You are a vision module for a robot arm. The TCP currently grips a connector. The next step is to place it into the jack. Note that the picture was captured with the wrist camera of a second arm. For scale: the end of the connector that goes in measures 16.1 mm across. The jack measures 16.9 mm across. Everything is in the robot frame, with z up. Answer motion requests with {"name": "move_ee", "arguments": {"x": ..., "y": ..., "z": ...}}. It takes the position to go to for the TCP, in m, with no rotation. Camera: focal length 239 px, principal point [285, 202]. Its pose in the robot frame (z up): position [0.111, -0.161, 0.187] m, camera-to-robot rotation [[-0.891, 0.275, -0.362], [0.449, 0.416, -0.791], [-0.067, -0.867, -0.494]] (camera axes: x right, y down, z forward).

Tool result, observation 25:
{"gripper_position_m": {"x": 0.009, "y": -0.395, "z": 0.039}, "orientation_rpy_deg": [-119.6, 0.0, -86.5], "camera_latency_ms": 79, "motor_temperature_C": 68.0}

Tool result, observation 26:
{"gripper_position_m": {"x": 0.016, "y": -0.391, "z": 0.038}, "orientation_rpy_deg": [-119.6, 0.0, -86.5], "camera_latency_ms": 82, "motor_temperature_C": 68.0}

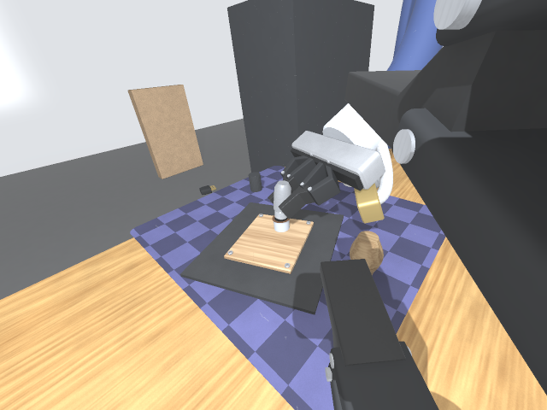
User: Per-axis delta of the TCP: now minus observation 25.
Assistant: {"x": 0.007, "y": 0.004, "z": -0.001}
